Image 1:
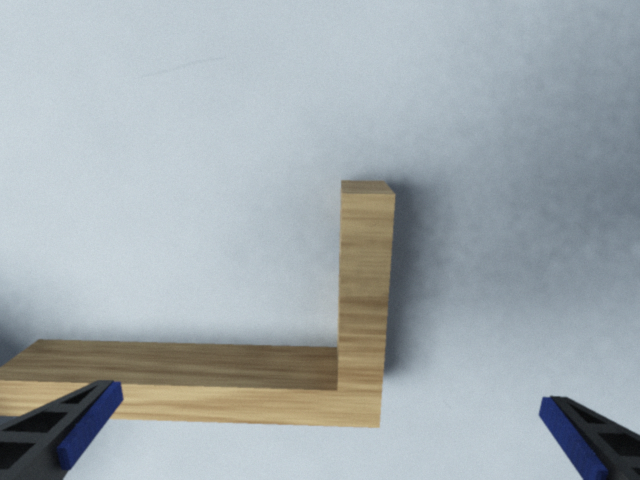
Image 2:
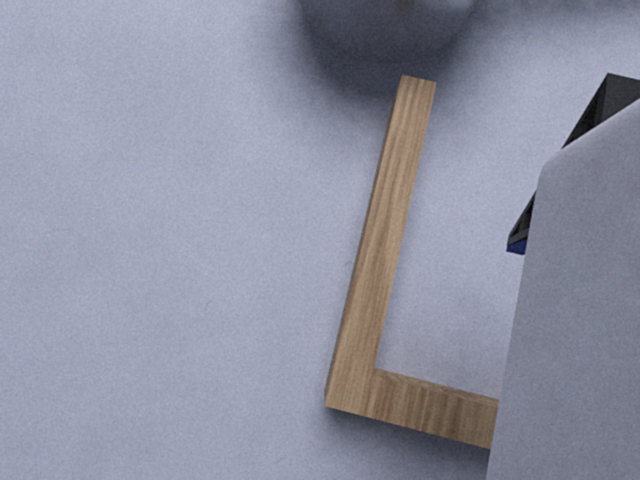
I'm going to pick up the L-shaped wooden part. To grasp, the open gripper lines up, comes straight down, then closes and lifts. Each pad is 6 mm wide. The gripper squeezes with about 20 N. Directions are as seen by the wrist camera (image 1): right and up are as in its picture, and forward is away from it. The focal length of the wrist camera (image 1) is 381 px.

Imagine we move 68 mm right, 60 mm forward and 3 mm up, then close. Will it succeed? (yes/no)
no
